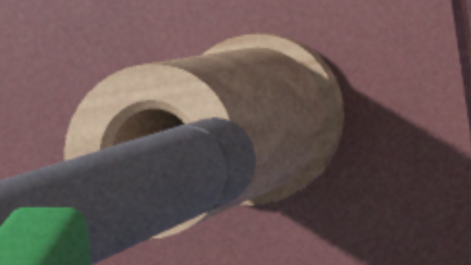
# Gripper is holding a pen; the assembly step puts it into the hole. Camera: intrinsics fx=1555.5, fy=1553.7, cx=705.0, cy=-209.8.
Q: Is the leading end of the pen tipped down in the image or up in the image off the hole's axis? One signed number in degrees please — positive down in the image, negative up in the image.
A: 0
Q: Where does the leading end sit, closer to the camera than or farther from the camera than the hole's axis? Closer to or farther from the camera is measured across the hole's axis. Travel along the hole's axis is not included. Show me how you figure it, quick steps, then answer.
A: Leading end at (216, 160), hole at (149, 150)
Gap along the axis ≈ 19.1 mm
Pushed straight in, it lands at (269, 141)
Its miss has a component of 118.1 px closer to the camera
Scale that way ≈ 7.99 px/mm
Offset = 118.1 / 7.99 = 14.8 mm
Answer: Closer
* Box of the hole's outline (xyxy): [108, 109, 189, 192]
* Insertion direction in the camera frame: [0.03, 0.11, 0.99]
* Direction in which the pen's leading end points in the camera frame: [0.06, 0.09, 0.99]
